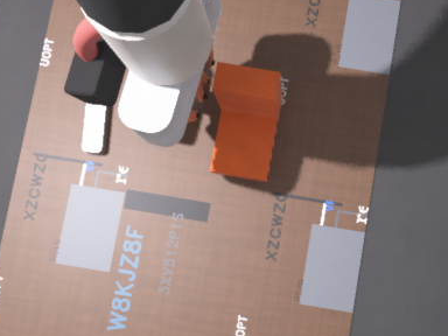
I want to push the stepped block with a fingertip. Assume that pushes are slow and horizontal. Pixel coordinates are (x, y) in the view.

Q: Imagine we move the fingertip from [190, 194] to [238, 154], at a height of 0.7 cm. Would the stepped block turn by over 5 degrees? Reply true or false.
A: true
